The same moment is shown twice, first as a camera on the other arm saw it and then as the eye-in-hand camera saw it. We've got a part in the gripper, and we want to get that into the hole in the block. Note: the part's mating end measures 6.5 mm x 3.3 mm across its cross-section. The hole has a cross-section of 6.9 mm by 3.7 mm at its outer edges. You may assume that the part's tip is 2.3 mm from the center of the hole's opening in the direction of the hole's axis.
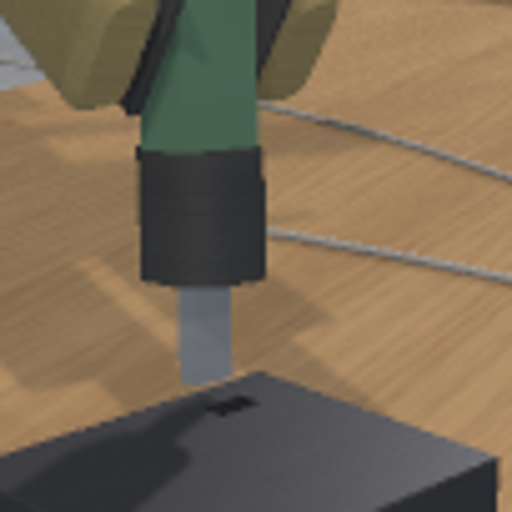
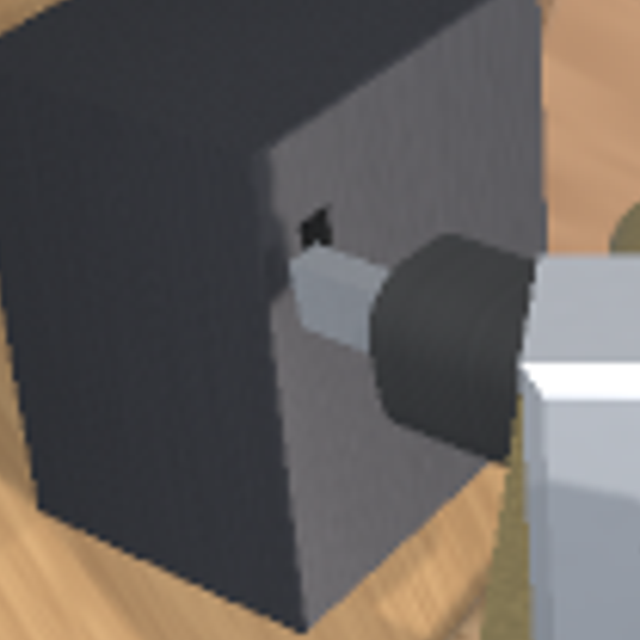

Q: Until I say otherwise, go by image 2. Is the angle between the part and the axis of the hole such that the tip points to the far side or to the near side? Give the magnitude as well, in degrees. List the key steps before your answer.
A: If it were straight, the part would be seen about 57° from end-on
It's seen about 50° from end-on
Its back end leans 57 - 50 = 7° to the near side, so its tip points to the far side
Answer: Far side, 7°

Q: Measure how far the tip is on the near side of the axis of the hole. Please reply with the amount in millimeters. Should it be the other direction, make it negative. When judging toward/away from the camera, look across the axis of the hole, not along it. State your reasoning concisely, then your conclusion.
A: Image 2: tip at (307, 284), hole at (317, 249)
Image 1: tip at (206, 380), hole at (231, 405)
Let g be the gap along the axis, d the offset away from image 2's camera, and s the offset downward in image 2
s ≈ 3.0 mm
In image 2 it looks 0.2 mm out along the axis: 0.83 g + 0.55 d = 0.2
In image 1 it looks 3.2 mm out along the axis: 0.93 g - 0.36 d - 0.03 s = 3.2
Solving: g = 2.3 mm, d = -3.1 mm
Answer: 3.1

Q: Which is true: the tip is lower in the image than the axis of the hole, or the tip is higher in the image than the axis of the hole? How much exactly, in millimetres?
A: Lower, 3.0 mm
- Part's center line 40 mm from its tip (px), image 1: (198, 63)
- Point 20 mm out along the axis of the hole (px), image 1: (230, 256)
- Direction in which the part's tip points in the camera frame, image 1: [-0.03, 0.93, 0.36]
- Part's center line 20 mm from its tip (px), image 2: (491, 353)
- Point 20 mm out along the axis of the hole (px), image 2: (512, 318)
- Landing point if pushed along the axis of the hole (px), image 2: (285, 276)
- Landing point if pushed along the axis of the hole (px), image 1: (206, 397)
